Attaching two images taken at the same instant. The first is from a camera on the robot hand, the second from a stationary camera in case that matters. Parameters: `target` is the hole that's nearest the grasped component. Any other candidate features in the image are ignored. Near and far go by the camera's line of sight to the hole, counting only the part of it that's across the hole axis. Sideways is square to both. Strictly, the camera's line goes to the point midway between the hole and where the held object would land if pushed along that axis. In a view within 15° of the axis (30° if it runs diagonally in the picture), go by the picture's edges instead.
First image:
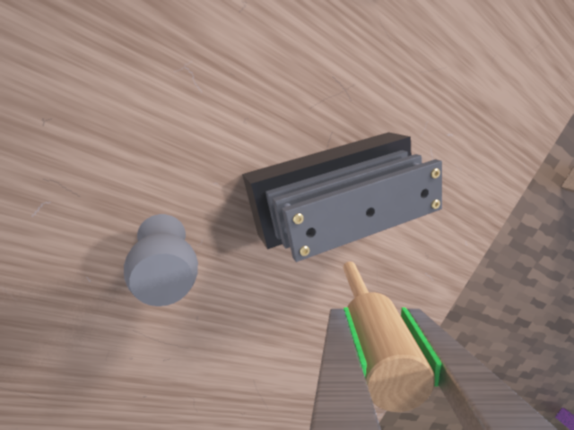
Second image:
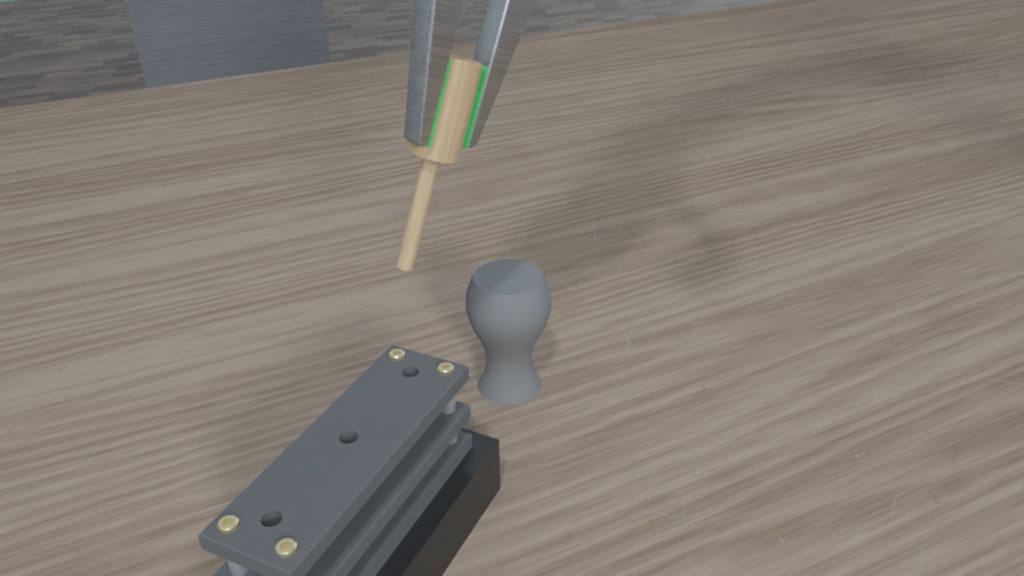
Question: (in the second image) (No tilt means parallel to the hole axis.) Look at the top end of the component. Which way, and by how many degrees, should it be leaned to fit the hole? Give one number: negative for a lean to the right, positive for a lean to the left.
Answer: +18°
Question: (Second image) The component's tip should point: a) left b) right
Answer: b
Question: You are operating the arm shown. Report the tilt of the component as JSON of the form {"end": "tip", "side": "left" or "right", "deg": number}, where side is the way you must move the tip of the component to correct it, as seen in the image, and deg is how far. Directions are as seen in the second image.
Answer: {"end": "tip", "side": "right", "deg": 18}
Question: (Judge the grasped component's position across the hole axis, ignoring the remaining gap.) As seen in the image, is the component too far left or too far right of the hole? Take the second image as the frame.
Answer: Too far right
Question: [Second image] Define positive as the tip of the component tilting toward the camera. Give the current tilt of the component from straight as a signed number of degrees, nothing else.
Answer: 9
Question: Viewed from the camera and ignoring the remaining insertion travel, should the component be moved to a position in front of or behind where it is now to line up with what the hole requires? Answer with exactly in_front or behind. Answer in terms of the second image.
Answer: behind
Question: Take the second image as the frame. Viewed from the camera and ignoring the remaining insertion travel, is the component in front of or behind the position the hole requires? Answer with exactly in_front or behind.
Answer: in_front
